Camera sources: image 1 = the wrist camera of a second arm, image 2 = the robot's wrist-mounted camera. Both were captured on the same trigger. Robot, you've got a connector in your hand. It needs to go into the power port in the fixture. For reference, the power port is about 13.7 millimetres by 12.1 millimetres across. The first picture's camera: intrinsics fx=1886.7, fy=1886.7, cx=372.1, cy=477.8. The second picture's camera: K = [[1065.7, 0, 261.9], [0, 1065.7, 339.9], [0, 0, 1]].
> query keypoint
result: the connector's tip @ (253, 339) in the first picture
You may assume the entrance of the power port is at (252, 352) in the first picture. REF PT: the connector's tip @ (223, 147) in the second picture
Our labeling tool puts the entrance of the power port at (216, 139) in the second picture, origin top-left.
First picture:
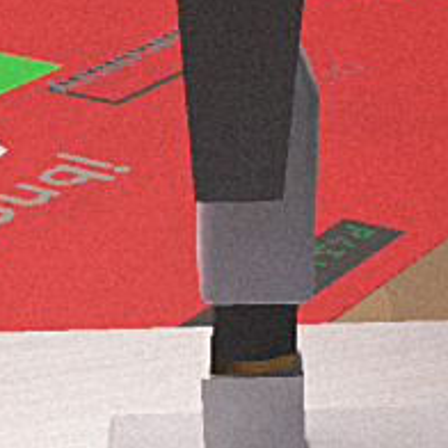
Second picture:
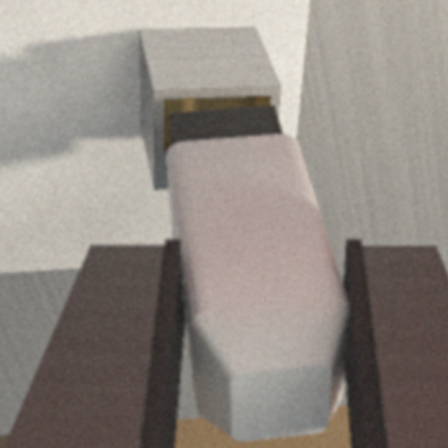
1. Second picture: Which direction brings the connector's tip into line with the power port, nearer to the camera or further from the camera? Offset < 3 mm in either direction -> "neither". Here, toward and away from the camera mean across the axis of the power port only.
neither
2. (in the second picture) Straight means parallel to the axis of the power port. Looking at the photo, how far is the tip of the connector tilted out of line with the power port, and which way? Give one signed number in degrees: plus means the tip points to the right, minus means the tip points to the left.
3°
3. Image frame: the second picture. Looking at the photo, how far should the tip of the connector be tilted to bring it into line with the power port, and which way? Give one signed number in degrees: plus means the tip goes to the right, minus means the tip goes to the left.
-3°
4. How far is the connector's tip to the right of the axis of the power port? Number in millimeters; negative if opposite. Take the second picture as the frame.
0.5
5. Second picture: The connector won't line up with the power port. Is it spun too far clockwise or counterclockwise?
It's spun 4° too far counterclockwise.
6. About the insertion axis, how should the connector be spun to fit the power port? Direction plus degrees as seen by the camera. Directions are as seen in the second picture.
CW 4°
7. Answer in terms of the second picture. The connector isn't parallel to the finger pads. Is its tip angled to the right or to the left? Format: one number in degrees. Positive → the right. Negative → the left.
-9
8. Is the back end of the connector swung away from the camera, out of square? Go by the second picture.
Yes
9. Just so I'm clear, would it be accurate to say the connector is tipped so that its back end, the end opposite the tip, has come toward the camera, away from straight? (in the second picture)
No
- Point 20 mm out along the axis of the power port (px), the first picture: (247, 224)
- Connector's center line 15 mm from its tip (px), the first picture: (254, 245)
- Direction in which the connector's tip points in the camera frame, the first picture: [-0.05, 0.84, 0.54]
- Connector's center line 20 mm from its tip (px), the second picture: (244, 243)
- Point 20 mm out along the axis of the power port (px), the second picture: (243, 226)
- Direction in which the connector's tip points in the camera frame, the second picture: [-0.15, -0.68, 0.72]
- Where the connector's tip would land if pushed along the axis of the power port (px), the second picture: (221, 141)
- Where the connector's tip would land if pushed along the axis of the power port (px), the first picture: (253, 350)
